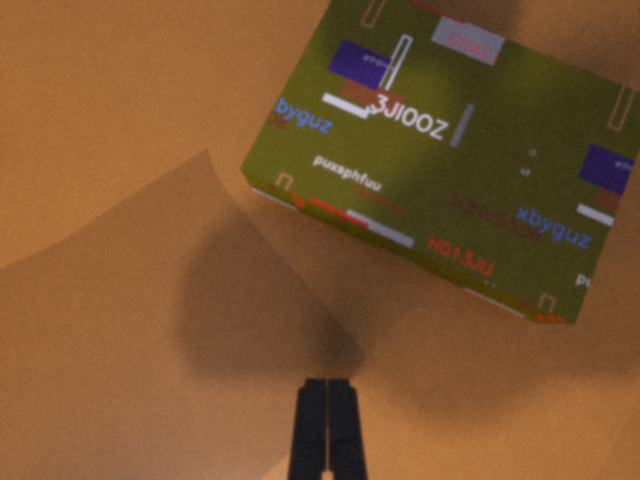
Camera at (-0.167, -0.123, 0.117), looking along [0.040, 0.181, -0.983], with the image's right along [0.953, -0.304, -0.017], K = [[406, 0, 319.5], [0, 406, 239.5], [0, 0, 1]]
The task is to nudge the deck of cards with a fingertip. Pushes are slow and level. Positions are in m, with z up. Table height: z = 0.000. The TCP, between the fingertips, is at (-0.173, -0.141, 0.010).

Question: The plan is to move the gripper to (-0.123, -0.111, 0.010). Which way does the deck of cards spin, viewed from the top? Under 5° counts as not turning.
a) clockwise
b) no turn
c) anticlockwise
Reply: c
